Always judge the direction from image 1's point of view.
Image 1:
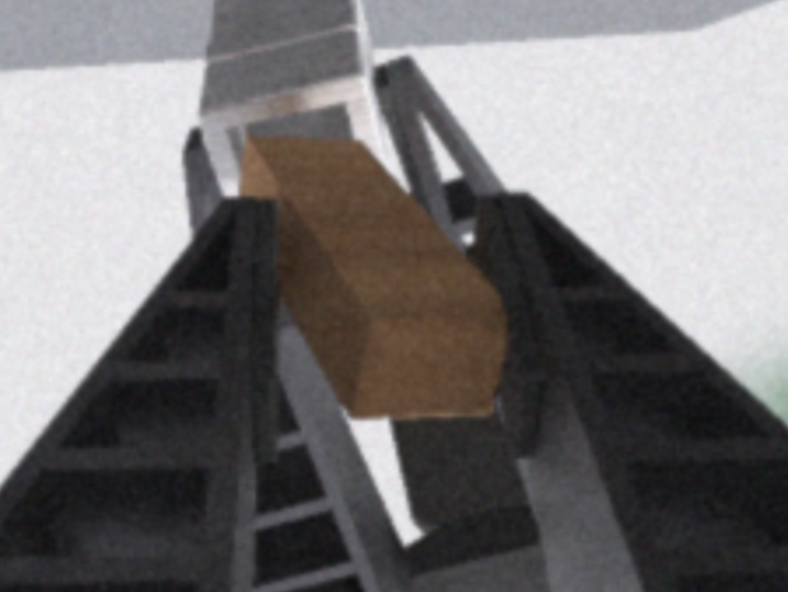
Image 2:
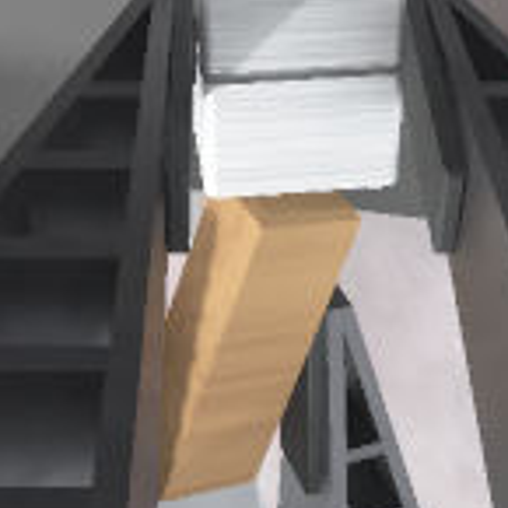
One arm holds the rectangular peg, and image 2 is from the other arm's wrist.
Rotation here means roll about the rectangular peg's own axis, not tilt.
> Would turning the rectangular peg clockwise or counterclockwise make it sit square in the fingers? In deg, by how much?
Counterclockwise, 10 degrees
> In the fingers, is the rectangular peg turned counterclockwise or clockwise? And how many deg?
Clockwise, 10 degrees
